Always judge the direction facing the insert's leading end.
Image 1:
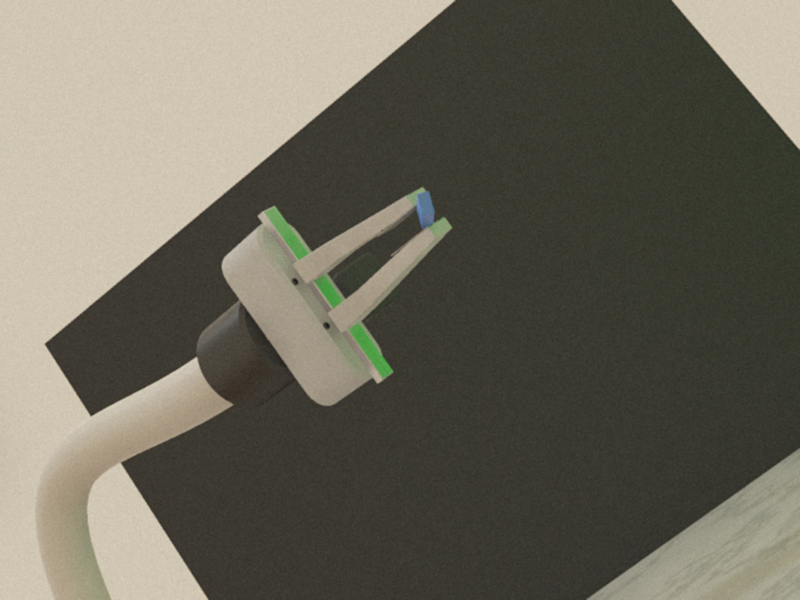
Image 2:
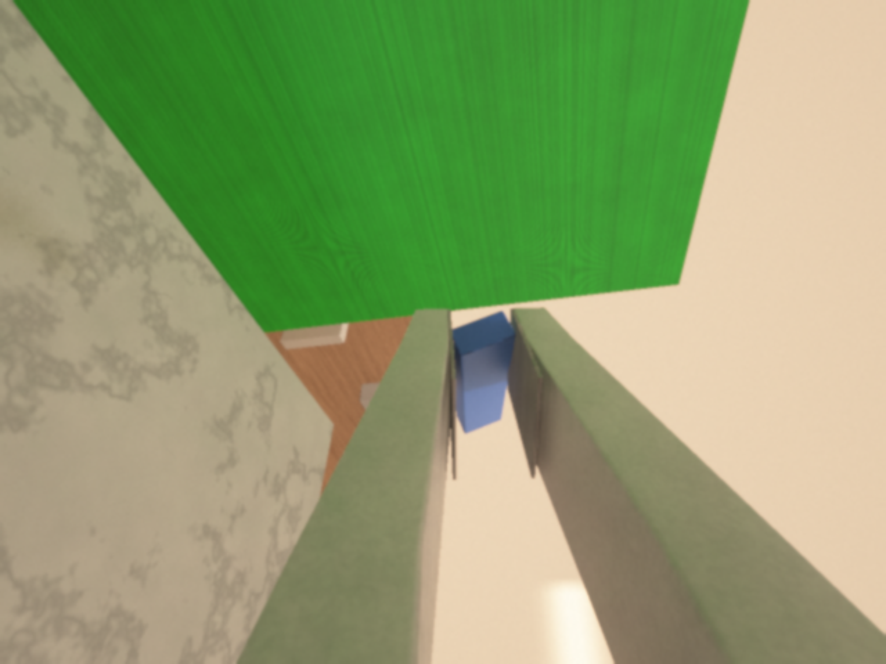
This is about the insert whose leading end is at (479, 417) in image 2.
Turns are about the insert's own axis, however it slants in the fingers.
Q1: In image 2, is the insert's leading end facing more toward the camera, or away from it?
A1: Away
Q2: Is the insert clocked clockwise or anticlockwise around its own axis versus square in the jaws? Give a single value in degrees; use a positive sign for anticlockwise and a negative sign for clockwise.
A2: -20.7
